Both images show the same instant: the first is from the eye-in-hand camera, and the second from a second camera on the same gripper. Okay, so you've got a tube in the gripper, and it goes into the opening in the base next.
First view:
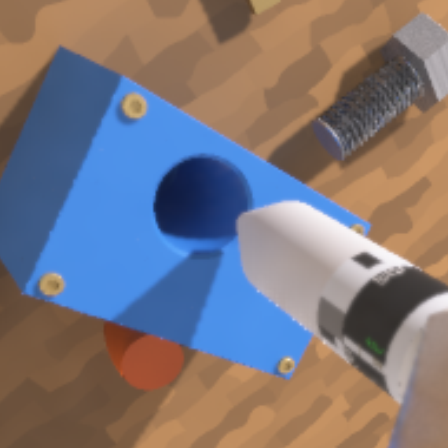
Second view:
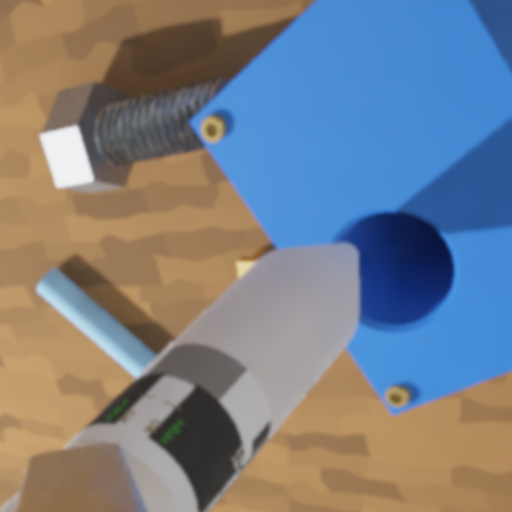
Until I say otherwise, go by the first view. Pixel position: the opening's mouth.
(204, 208)
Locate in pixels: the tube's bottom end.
(247, 223)
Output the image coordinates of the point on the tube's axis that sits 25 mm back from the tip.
(284, 249)
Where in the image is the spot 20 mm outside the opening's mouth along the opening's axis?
(231, 227)
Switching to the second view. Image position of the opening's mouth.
(389, 273)
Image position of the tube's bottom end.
(344, 256)
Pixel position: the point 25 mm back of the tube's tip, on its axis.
(299, 304)
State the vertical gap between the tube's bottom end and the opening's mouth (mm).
7.8
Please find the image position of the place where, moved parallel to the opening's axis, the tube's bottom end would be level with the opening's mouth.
(357, 242)
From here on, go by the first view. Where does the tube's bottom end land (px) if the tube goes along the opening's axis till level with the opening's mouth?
(236, 216)
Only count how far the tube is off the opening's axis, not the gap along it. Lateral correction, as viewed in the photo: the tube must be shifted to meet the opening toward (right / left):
Left
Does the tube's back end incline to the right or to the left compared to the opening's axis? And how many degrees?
0°
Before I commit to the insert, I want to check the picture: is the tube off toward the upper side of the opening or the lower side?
It's off toward the lower side in the picture.
